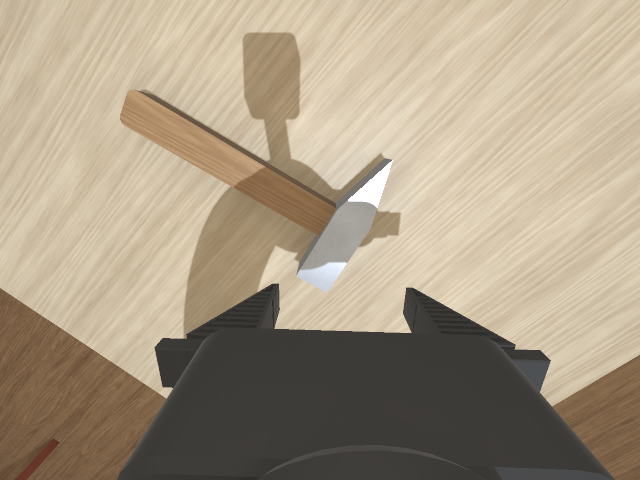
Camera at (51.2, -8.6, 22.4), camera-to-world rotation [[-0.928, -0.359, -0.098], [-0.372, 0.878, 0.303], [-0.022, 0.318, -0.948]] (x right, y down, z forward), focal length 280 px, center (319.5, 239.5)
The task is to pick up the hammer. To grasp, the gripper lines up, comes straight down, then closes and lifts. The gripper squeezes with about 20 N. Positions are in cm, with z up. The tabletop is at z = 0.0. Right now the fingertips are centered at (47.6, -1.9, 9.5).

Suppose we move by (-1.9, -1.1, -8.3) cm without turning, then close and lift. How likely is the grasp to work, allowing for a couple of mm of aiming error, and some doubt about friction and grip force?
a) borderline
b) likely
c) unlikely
c

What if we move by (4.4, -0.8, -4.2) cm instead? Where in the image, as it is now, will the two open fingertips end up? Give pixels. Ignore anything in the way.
(229, 229) and (330, 232)

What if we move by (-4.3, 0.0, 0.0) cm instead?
(355, 324) and (476, 327)

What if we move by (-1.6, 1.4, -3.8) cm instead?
(304, 292) and (401, 295)

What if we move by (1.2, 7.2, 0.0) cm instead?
(220, 388) and (329, 392)

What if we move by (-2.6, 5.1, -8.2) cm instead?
(303, 306) and (378, 309)

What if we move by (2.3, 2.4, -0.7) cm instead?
(228, 311) and (344, 314)

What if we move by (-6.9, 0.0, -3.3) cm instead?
(386, 307) and (486, 310)

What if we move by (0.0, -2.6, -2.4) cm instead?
(301, 238) and (414, 241)
